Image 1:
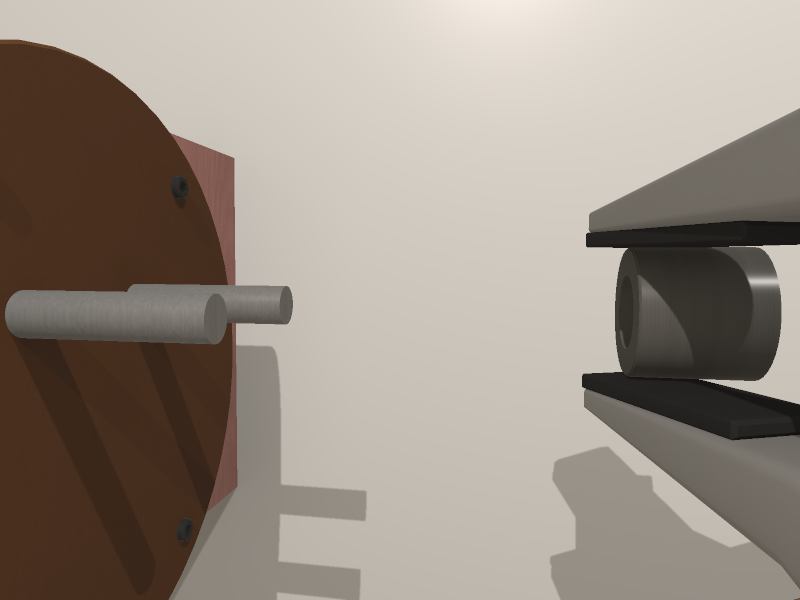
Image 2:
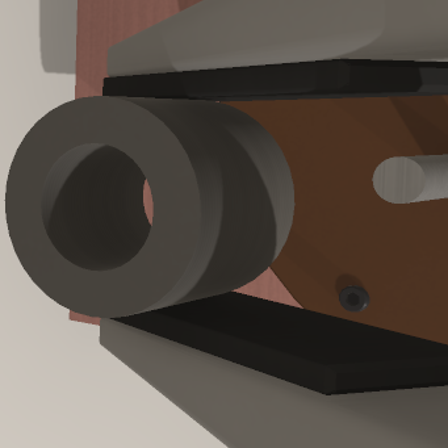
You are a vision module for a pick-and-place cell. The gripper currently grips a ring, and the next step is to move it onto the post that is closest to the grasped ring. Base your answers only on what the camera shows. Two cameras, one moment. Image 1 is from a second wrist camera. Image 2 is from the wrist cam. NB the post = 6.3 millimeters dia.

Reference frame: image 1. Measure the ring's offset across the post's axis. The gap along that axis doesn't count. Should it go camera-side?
Yes.
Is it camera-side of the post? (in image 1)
No.
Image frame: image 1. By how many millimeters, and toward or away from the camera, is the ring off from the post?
0.7 mm away from the camera.
